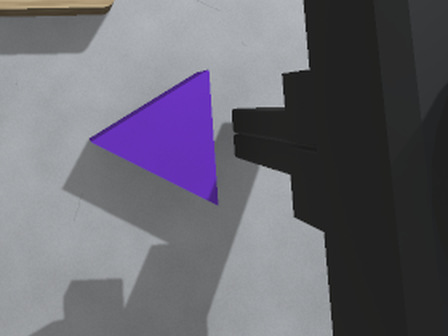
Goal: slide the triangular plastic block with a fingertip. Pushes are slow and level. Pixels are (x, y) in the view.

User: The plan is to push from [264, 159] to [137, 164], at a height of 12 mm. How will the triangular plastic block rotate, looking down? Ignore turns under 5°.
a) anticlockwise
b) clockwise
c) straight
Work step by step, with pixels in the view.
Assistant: In the view, it goes mostly left.
The center of mass is at [167, 136].
The push's line passes below the center of mass.
Pushing left, below the center of mass, turns it clockwise.
Answer: b
